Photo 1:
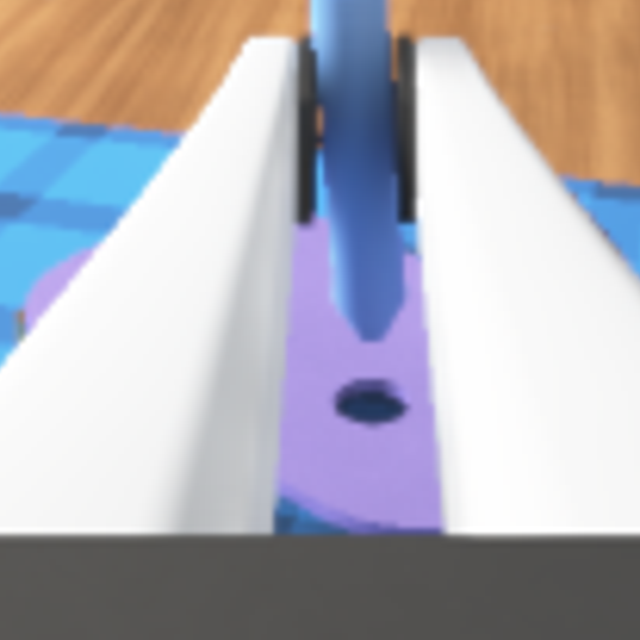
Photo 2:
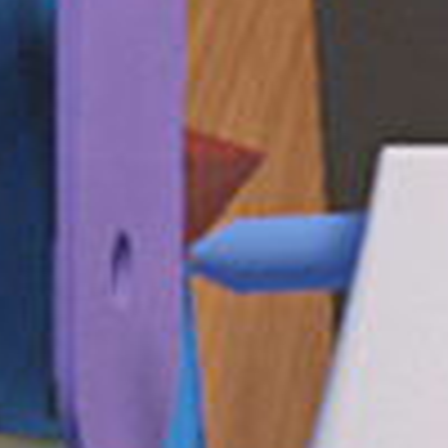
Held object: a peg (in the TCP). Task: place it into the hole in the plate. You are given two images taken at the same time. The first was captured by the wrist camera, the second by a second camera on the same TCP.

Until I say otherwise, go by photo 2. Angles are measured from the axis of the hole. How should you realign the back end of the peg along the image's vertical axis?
Tilt it down

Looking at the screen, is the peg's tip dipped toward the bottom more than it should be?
Yes

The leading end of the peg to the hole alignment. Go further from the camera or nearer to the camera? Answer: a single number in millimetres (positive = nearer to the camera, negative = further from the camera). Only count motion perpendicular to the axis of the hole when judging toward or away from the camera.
1.6

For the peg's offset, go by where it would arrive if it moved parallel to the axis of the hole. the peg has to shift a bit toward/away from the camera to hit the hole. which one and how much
toward, 1.6 mm

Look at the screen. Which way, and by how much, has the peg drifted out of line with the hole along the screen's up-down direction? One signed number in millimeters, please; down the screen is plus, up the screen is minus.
-1.3 mm

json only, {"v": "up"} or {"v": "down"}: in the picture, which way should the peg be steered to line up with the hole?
{"v": "down"}
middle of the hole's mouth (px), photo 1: (371, 400)
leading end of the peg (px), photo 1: (372, 336)
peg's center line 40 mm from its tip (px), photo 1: (350, 22)
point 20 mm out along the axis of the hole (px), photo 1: (371, 255)
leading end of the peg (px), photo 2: (192, 260)
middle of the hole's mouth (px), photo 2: (122, 270)
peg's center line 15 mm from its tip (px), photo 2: (320, 253)
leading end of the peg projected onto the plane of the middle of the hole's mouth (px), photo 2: (125, 259)
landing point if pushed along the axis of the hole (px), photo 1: (372, 391)

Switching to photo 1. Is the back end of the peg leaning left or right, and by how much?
Left, 3.5°

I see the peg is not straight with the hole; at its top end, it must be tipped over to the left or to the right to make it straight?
It must be tipped to the right.
